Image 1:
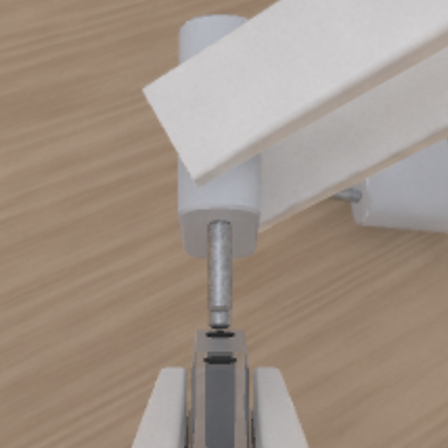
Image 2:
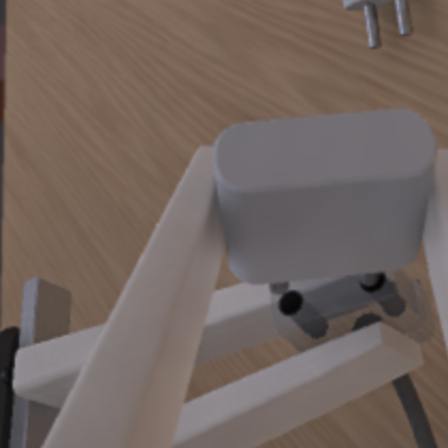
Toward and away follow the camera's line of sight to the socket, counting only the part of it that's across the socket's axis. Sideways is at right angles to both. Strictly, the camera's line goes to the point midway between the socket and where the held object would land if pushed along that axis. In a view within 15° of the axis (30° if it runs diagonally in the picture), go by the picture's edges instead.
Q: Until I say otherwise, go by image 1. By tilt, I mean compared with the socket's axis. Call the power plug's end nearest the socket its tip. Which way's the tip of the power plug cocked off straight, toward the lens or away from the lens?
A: Toward
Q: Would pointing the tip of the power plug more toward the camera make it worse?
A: Yes
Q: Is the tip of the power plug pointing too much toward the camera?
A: Yes
